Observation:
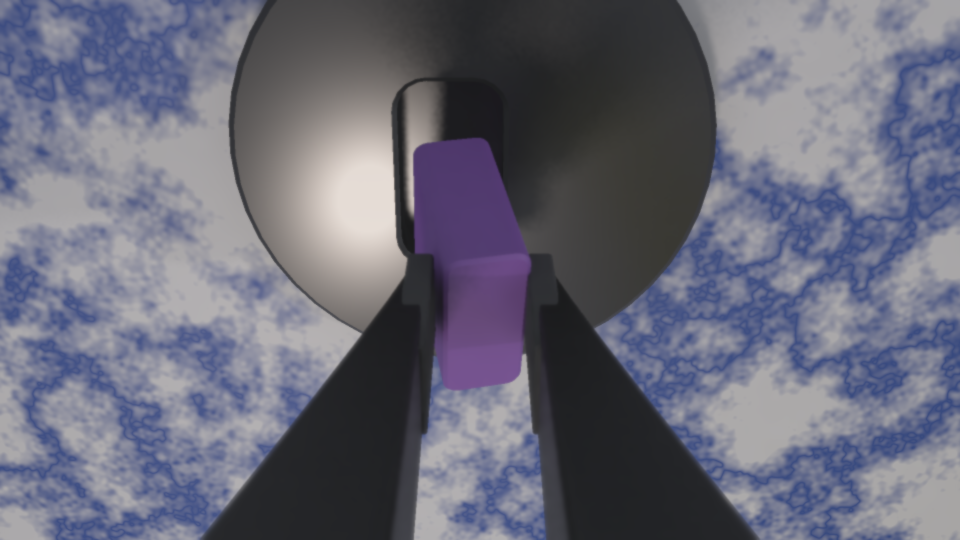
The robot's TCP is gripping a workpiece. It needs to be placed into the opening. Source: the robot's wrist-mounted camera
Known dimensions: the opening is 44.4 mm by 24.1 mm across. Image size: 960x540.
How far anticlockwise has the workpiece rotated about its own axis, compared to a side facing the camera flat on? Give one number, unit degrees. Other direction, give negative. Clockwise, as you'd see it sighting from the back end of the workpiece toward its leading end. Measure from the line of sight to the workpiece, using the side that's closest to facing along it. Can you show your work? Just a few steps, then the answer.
Across its leading end, its midline runs from (416, 210) to (482, 202)
Square to the camera, that would run from (417, 215) to (482, 197)
So it's rolled about 13° clockwise
Answer: -13
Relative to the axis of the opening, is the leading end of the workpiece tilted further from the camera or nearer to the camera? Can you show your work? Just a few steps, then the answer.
Leading end at (450, 206)
30 mm back along its center line: (478, 303)
If it were straight, that would be at (445, 268)
The difference has a component of 37.3 px further from the camera
At about 4.57 px/mm, that's 37.3 / 4.57 = 8.2 mm
Its back end leans asin(8.2 / 30) = 16° that way, so its leading end points nearer to the camera
Answer: Nearer
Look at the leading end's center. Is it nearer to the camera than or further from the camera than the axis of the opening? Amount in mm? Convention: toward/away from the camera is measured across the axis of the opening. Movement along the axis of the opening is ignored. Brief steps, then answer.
Leading end at (450, 206), opening at (450, 177)
Gap along the axis ≈ 14.1 mm
Pushed straight in, it lands at (451, 182)
Its miss has a component of 5.0 px further from the camera
Scale that way ≈ 4.03 px/mm
Offset = 5.0 / 4.03 = 1.2 mm
Answer: Further, 1.2 mm
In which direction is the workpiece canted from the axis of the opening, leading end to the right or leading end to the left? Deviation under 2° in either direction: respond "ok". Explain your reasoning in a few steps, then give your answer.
Leading end at (450, 206)
30 mm back along its center line: (478, 303)
If it were straight, that would be at (445, 268)
The difference has a component of 35.7 px to the right
At about 5.19 px/mm, that's 35.7 / 5.19 = 6.9 mm
Its back end leans asin(6.9 / 30) = 13° that way, so its leading end points to the left
Answer: Left
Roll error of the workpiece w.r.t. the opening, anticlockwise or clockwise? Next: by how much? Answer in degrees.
0°
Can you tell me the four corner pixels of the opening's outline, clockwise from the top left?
(395, 82), (504, 83), (501, 263), (402, 262)
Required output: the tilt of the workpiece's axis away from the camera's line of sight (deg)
41°
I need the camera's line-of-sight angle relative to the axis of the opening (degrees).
22°
